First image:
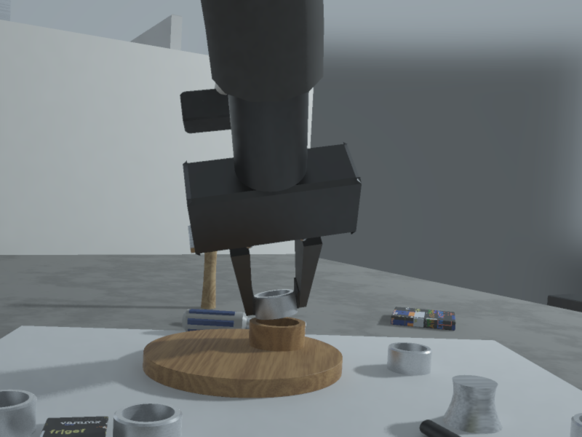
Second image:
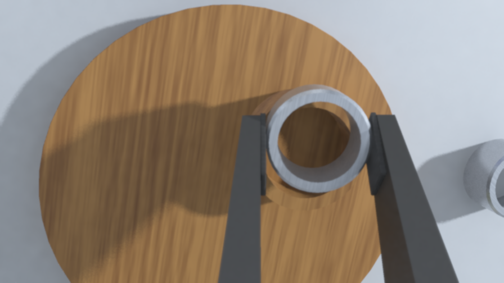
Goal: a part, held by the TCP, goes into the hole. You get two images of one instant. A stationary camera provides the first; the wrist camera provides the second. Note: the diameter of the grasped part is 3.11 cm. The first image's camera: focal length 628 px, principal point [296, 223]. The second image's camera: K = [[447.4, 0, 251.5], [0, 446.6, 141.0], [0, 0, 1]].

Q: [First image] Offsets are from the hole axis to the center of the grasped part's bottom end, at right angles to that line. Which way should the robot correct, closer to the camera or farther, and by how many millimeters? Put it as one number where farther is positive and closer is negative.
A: -8 mm
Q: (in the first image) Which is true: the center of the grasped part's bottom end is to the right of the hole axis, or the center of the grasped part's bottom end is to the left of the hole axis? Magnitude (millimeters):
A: Left, 1 mm
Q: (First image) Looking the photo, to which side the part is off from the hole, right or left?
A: Left
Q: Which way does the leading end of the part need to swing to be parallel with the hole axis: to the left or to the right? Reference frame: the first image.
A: Left
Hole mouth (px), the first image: [277, 321]
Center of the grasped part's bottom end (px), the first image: [276, 314]
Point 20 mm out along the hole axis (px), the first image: [278, 294]
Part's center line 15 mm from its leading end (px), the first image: [273, 294]
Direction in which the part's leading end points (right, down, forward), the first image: [0.13, 0.99, 0.06]
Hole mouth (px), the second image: [309, 153]
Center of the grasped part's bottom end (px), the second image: [312, 132]
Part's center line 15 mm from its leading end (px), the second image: [318, 142]
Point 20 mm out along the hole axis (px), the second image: [328, 170]
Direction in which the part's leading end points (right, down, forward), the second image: [0.02, -0.22, 0.98]
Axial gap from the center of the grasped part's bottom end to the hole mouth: 4 mm
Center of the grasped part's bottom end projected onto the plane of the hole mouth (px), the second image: [309, 129]
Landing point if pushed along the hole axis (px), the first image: [276, 319]
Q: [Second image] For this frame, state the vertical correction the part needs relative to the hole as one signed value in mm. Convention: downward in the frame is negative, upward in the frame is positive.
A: -8 mm
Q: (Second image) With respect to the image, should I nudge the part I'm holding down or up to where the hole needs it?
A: down
